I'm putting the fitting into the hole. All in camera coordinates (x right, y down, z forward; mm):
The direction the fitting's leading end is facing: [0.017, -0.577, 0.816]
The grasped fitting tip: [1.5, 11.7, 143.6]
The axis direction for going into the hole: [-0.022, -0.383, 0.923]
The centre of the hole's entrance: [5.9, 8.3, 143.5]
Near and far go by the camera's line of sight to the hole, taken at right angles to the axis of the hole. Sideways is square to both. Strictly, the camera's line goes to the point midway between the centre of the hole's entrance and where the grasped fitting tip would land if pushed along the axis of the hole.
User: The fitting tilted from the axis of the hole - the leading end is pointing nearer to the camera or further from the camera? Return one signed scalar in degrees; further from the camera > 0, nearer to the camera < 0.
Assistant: -12
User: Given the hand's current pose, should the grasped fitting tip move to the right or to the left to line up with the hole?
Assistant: Right
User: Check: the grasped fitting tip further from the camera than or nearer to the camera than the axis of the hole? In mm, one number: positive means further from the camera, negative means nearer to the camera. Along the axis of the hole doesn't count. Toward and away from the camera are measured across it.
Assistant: 2.7
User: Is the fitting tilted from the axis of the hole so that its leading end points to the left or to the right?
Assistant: Right
